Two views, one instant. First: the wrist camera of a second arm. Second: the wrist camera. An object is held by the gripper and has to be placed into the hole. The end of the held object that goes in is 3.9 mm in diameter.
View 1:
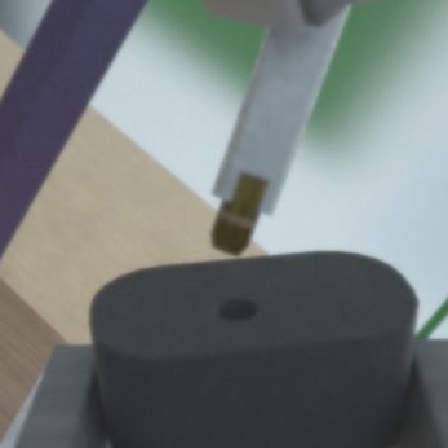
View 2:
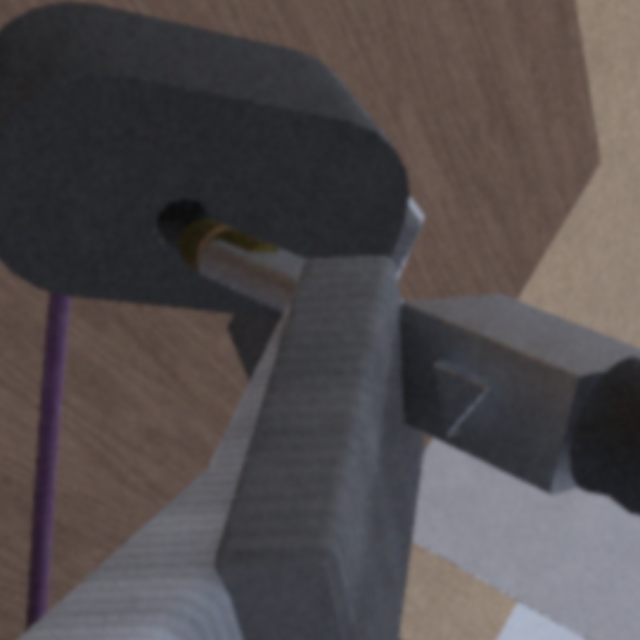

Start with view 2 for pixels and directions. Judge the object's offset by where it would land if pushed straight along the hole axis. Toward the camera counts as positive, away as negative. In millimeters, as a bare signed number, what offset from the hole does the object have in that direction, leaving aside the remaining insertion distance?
1.6
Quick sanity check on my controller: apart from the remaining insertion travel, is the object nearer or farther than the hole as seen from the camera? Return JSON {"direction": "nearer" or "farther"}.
{"direction": "nearer"}
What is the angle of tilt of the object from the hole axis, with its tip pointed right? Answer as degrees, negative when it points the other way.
-27
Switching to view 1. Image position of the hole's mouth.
(237, 308)
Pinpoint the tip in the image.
(225, 251)
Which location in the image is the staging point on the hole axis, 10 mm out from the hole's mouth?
(234, 213)
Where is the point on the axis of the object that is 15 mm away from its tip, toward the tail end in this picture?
(281, 93)
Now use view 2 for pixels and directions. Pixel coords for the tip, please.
(192, 240)
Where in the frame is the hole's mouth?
(183, 224)
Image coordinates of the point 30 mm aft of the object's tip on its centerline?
(504, 376)
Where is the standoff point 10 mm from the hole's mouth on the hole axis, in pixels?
(211, 287)
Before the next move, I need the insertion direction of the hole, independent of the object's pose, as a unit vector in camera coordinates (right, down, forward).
[-0.43, -0.47, 0.77]
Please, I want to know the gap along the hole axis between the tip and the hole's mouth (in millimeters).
5.6 mm
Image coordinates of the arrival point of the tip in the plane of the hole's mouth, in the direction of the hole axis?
(178, 206)
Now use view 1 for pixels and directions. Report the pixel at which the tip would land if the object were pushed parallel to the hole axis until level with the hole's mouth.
(227, 302)
